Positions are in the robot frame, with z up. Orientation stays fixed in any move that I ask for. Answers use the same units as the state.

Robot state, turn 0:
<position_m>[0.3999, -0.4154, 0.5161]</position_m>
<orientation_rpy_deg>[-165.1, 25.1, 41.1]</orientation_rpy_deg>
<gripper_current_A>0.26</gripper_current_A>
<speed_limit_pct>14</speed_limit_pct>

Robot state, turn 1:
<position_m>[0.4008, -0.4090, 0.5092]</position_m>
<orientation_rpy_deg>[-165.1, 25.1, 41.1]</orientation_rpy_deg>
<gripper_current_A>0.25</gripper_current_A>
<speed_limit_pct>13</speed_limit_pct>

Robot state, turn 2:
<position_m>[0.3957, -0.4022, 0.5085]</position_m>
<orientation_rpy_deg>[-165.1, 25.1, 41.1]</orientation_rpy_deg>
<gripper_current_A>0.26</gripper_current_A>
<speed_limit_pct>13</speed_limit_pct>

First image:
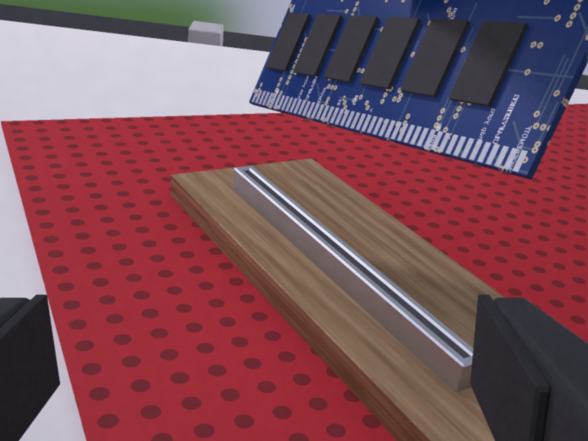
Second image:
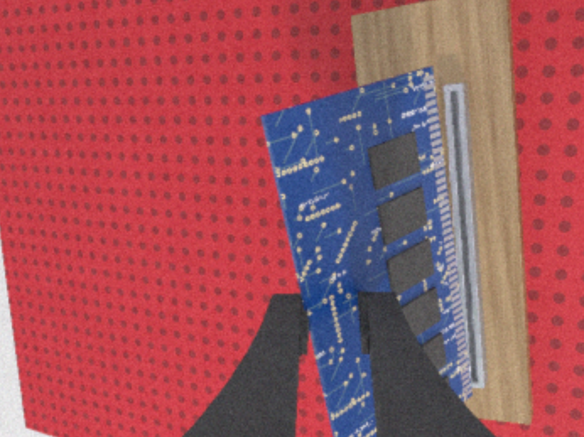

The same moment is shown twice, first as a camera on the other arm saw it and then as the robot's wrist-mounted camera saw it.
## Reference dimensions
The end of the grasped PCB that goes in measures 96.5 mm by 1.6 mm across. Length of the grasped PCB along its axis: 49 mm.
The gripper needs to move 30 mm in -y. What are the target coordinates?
[0.3957, -0.4322, 0.5085]
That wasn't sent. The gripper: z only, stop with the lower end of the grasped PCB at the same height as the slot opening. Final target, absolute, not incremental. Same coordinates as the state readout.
[0.3957, -0.4022, 0.4770]
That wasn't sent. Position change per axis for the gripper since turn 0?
[-0.0042, 0.0132, -0.0076]
